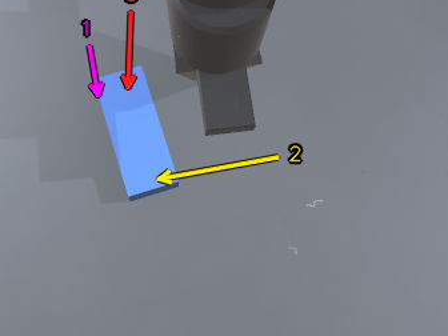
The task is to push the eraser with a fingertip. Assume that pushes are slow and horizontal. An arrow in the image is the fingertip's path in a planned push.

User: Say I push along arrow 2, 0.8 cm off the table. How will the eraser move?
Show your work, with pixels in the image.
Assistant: The push goes from [277, 157] to [159, 179].
In the image, it goes mostly left.
The center of mass is at [135, 133].
The push's line passes below the center of mass.
Pushing left, below the center of mass, turns it clockwise.
Answer: It slides, and turns clockwise by about 20° (seen from above).
